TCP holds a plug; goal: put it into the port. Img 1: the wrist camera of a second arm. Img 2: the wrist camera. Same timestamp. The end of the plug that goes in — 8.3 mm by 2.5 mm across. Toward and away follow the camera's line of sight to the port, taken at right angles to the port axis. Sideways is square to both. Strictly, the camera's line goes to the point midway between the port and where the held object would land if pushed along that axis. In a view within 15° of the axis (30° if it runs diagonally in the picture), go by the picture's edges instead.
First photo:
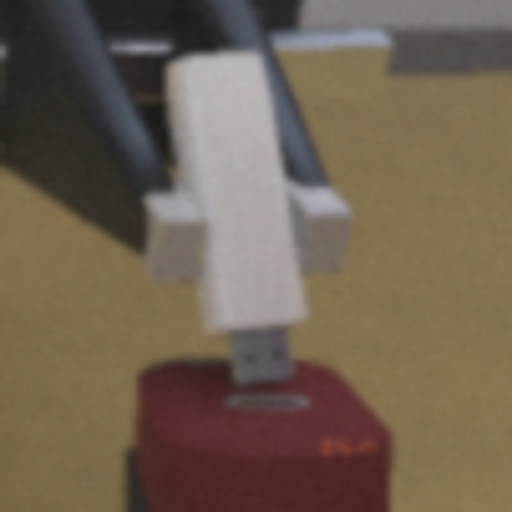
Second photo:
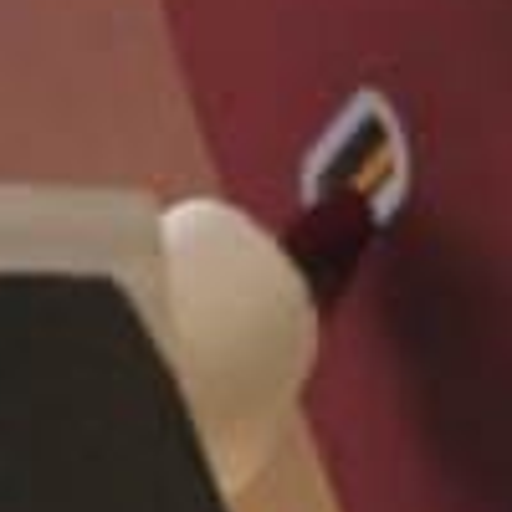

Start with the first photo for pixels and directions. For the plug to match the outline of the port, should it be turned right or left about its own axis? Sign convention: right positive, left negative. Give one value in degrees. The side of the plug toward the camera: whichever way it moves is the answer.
-12.6

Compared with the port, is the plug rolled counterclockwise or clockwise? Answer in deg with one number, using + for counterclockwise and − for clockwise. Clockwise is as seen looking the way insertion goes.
12.6

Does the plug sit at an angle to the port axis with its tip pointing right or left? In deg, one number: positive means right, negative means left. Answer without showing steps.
10.9

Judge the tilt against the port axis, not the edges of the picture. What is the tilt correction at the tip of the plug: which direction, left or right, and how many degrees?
Left, 10.9°

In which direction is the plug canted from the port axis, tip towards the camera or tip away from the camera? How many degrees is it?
Towards, 18.3°

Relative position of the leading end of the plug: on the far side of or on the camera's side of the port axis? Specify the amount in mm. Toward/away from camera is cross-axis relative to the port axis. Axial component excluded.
Far side, 2.8 mm

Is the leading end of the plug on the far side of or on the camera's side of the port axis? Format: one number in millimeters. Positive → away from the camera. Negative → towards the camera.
2.8

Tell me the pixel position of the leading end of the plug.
(264, 382)

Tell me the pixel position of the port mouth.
(267, 402)

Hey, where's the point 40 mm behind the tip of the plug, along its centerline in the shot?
(217, 90)

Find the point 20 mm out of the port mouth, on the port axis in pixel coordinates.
(272, 252)

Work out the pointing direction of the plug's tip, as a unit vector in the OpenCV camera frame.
[0.14, 0.98, -0.13]

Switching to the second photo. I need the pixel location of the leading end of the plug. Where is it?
(336, 250)

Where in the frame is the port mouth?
(354, 176)

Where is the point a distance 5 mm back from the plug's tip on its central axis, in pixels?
(257, 310)

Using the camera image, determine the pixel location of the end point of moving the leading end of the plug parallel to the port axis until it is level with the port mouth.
(378, 239)

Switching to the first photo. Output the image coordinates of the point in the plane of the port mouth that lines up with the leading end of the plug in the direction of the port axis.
(264, 397)
